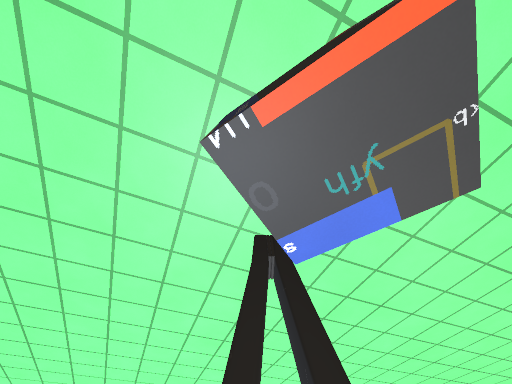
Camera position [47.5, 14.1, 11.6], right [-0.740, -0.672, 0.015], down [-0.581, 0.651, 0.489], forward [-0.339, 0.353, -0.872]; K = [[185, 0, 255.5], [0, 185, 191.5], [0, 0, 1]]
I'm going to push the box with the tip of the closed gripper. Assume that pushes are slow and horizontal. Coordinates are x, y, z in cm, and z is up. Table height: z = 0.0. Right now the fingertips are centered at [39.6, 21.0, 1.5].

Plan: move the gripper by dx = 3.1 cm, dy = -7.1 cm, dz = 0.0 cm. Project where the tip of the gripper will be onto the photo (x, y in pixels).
[317, 151]

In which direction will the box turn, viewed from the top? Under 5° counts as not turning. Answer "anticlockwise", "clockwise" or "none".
none
